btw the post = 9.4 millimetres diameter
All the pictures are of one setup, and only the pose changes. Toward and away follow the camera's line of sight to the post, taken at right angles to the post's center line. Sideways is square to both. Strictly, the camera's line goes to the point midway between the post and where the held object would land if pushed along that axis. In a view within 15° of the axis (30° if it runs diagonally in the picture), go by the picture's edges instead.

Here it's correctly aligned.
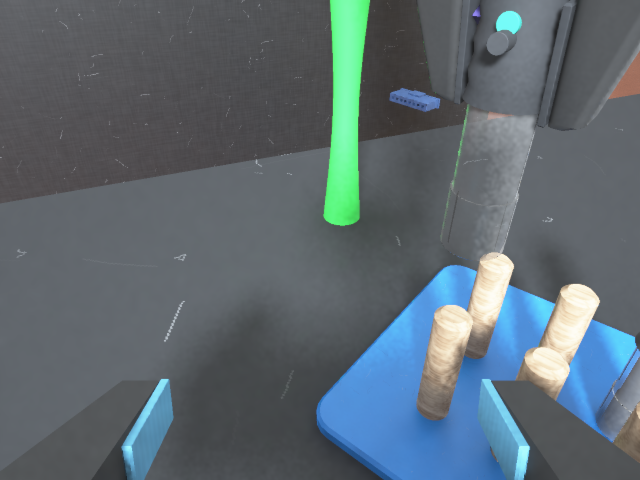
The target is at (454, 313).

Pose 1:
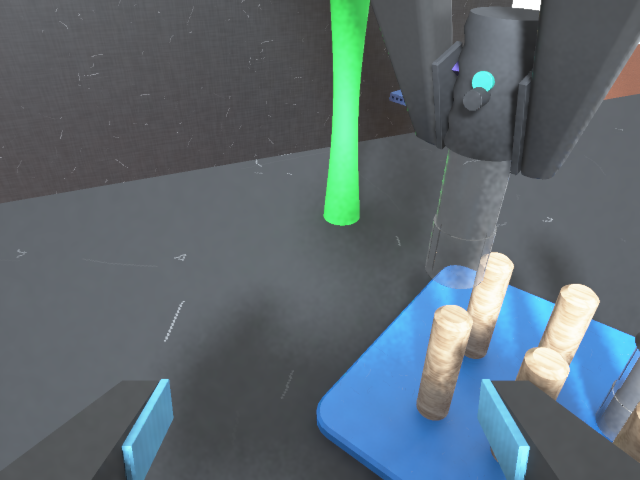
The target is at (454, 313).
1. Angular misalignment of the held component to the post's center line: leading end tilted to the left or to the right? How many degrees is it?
0°
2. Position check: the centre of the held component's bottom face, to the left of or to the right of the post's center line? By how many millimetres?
Left, 2.3 mm
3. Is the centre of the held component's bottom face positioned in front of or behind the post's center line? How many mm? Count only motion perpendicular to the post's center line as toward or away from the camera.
Behind, 1.1 mm
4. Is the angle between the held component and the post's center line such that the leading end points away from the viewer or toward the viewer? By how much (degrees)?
0°
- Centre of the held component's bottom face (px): (453, 271)
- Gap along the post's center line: 11.9 mm

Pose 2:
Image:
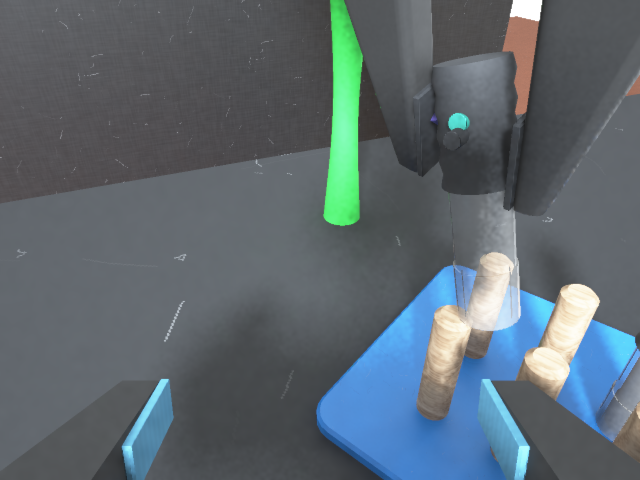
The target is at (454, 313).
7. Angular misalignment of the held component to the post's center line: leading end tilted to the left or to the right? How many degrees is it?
Right, 16°
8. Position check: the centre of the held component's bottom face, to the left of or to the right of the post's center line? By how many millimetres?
Right, 7.3 mm
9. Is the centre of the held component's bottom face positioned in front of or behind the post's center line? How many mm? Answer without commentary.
In front, 3.7 mm
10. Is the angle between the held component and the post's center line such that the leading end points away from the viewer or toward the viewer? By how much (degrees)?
Toward, 6°
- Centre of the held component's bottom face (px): (488, 314)
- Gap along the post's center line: 6.2 mm

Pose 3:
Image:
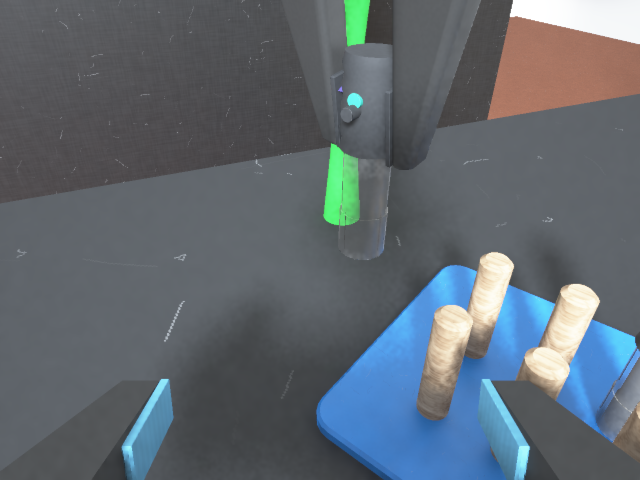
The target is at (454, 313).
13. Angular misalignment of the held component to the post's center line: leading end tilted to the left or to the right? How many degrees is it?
0°
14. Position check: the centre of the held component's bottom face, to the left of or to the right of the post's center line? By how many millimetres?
Left, 26.9 mm
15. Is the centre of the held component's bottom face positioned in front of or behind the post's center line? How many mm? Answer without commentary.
Behind, 22.0 mm
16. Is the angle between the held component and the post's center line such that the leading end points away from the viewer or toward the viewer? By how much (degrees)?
0°
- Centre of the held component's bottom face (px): (360, 246)
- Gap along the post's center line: 0.2 mm

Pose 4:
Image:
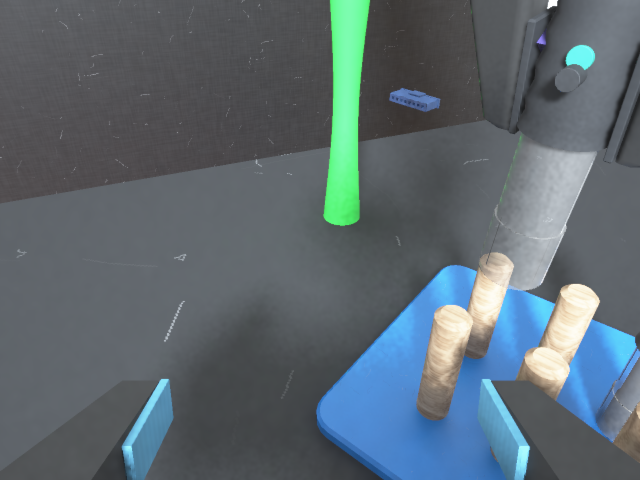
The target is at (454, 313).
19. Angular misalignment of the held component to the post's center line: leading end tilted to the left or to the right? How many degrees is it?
Left, 3°
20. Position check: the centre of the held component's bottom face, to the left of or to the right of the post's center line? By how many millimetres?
Right, 9.1 mm
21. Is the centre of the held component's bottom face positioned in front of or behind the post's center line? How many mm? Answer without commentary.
In front, 2.0 mm
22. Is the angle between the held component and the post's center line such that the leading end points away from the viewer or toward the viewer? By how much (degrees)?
Away, 2°
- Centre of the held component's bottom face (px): (510, 269)
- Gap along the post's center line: 18.5 mm

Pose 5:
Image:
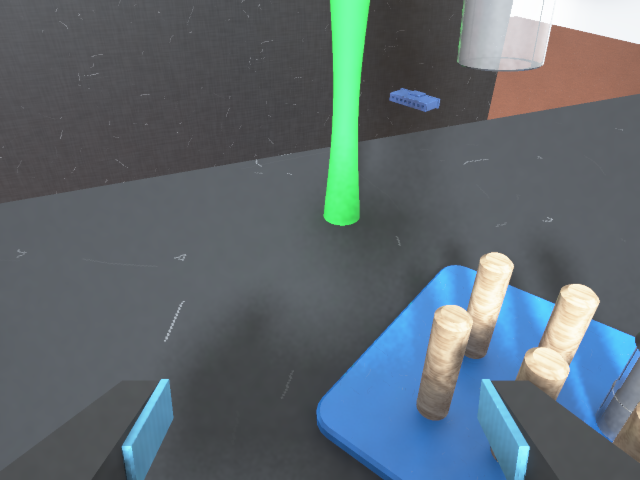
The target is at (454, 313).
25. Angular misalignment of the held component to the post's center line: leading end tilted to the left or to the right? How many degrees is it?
Right, 4°
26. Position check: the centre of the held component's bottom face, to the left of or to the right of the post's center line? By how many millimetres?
Left, 2.3 mm
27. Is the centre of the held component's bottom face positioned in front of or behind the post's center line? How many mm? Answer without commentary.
In front, 5.2 mm
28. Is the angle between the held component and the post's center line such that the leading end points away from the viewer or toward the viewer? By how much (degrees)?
Toward, 3°
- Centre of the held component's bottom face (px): (499, 63)
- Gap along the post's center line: 60.1 mm
